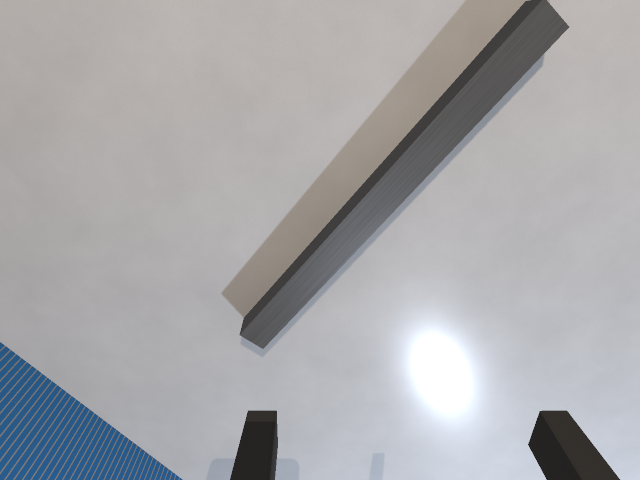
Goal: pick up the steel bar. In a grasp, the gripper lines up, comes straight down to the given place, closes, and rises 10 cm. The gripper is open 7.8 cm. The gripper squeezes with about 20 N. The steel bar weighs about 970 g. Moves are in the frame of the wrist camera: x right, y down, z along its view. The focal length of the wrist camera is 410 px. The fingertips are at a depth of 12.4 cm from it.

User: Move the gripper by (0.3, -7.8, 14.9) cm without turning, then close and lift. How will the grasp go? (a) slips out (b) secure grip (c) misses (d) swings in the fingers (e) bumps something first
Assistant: d

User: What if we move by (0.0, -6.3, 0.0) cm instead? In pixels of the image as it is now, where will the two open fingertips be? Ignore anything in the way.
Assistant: (277, 218) and (533, 221)

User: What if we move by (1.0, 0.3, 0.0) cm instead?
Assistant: (311, 439) and (567, 439)

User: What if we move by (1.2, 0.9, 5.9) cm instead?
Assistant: (317, 386) and (491, 387)
